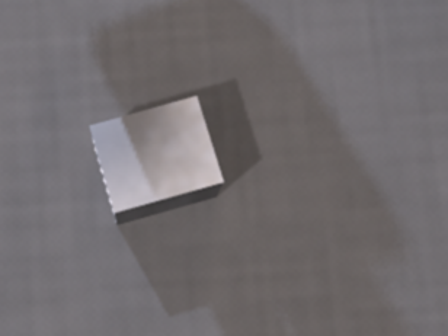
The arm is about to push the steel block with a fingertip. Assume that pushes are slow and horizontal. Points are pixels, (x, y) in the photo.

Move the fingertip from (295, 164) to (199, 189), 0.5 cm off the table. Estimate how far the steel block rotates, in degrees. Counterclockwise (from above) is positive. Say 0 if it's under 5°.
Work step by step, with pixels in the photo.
In the photo, it goes mostly left.
The center of mass is at (155, 162). Projected to the push's height, it's at (155, 167).
The push's line passes below the center of mass.
Pushing left, below the center of mass, turns it clockwise.
Answer: -16
